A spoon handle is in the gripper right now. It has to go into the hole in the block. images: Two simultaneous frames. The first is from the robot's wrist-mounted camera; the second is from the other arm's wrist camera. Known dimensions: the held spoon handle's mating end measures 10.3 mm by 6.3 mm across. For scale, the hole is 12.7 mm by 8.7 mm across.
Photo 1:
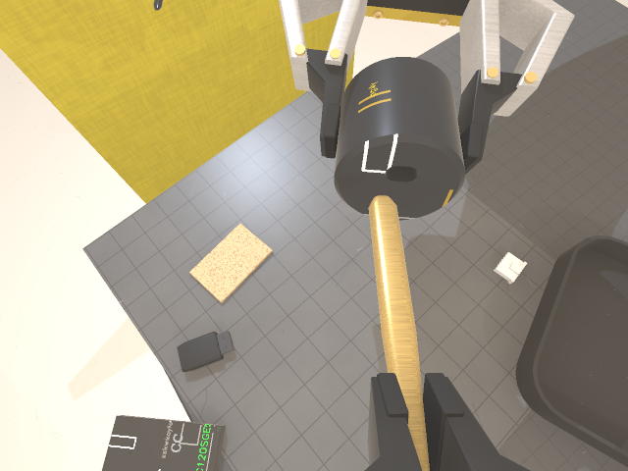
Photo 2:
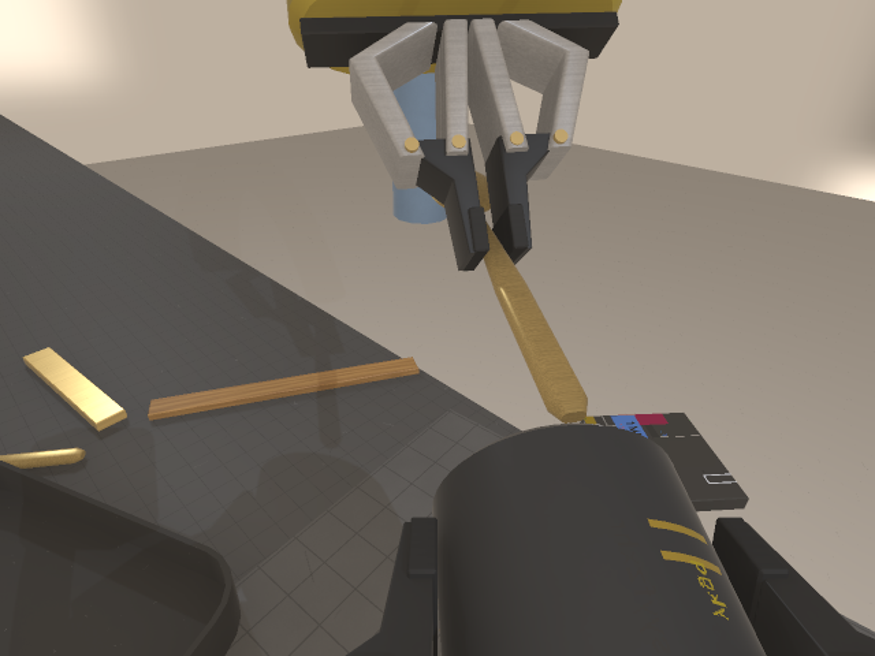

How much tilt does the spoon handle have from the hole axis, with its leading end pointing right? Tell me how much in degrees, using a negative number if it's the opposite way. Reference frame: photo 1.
-6
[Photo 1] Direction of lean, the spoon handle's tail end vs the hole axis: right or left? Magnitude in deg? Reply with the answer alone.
6 degrees right
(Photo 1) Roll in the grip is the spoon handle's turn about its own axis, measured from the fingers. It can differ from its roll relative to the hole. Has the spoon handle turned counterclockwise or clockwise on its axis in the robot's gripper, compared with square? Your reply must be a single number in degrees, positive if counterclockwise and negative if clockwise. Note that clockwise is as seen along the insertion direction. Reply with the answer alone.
0
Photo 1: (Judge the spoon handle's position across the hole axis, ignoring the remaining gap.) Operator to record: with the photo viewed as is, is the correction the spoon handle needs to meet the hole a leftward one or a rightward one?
Rightward
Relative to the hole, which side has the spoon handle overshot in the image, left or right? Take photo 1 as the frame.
Left
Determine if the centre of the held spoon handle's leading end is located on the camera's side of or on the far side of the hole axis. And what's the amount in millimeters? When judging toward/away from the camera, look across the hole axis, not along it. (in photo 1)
2.5 mm to the camera's side
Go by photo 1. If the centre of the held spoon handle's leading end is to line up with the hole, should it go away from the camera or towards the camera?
Away
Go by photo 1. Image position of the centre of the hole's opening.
(401, 174)
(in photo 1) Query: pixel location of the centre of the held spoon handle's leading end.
(381, 199)
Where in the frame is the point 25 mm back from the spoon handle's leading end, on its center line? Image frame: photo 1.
(389, 258)
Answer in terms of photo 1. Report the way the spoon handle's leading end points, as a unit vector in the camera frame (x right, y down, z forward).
[-0.01, -0.84, 0.54]
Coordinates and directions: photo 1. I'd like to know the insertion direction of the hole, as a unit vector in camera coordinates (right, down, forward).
[0.11, -0.84, 0.53]
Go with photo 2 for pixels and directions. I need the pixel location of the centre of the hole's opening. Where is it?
(554, 474)
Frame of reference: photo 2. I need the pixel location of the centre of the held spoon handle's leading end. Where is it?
(573, 417)
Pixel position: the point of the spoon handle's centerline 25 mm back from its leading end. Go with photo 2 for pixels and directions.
(538, 345)
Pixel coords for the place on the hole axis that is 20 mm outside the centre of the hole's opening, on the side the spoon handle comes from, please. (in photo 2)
(534, 402)
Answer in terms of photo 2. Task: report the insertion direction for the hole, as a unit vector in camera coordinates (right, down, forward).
[0.07, 0.64, -0.76]
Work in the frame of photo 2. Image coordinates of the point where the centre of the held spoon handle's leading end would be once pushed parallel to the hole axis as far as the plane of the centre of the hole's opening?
(591, 469)
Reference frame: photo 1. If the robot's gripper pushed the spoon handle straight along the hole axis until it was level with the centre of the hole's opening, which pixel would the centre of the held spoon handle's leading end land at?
(381, 170)
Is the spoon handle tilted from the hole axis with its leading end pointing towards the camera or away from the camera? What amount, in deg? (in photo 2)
2 degrees away
